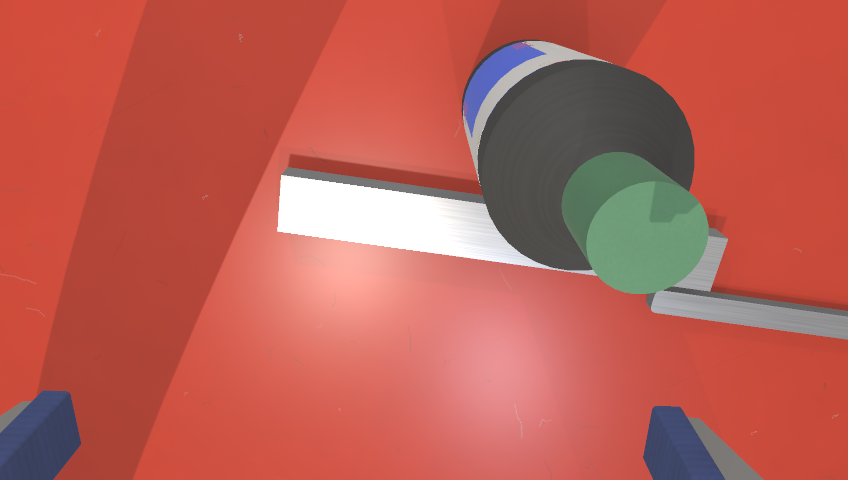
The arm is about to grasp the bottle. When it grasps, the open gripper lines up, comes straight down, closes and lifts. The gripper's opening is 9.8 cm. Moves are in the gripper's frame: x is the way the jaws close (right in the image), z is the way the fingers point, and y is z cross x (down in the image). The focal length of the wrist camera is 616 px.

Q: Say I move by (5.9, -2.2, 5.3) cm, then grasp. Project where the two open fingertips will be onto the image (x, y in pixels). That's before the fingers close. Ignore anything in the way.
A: (427, 210) and (836, 220)

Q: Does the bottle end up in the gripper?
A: Yes.

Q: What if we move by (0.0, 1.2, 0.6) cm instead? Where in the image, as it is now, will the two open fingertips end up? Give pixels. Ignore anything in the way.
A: (104, 450) and (627, 463)
